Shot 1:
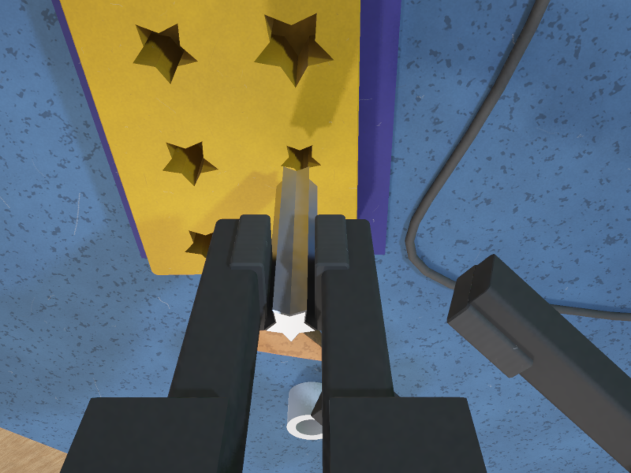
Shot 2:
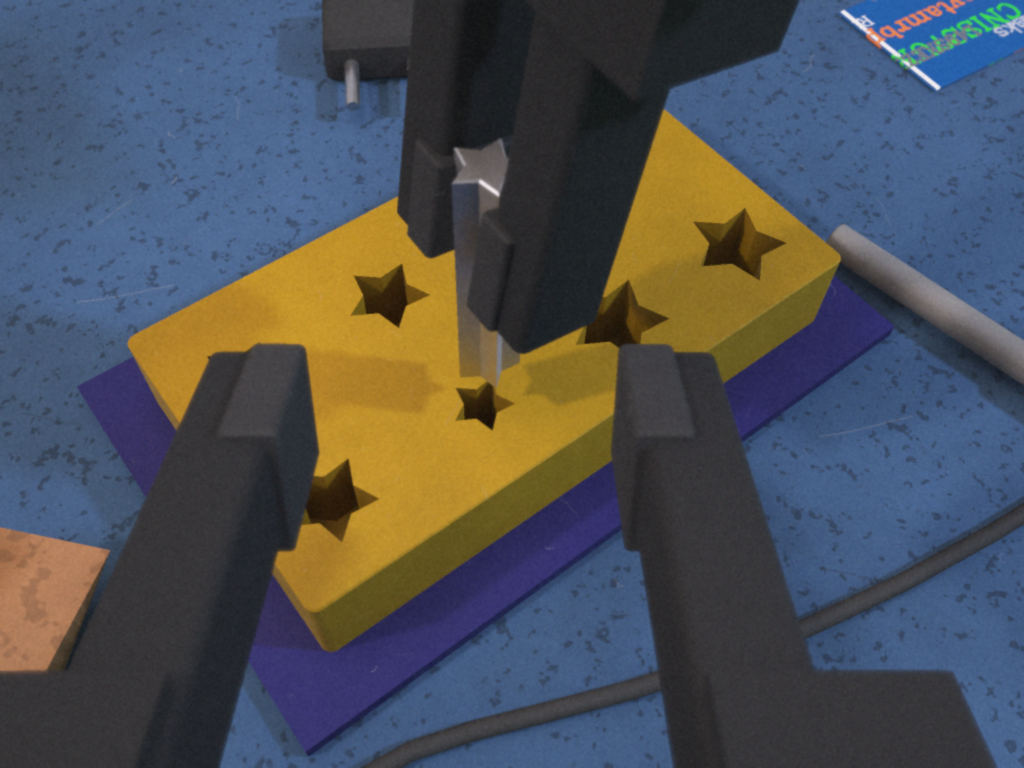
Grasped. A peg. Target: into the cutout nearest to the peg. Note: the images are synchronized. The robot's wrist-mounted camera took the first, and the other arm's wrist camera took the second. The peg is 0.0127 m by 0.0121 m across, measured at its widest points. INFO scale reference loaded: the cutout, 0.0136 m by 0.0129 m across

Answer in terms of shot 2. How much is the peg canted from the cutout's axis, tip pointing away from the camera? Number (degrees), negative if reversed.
1
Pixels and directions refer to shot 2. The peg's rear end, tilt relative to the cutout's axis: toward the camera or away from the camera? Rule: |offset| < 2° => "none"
none
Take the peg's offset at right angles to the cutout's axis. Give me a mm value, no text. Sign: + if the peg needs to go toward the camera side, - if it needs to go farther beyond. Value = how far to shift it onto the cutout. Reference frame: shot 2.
1.5
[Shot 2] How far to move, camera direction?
1.5 mm toward the camera.
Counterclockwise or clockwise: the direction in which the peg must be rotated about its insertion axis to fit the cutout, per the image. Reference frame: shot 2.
counterclockwise
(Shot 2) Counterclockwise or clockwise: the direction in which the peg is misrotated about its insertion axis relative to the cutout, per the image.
clockwise
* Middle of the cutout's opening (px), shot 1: (300, 160)
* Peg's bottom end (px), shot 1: (296, 180)
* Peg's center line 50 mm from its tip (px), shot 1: (291, 304)
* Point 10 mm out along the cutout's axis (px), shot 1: (299, 178)
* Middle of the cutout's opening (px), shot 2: (481, 403)
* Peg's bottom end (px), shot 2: (487, 363)
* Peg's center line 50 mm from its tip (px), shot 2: (487, 193)
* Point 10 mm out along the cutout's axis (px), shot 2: (481, 378)
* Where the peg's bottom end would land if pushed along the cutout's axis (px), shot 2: (487, 397)
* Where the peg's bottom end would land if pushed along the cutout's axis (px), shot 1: (298, 155)
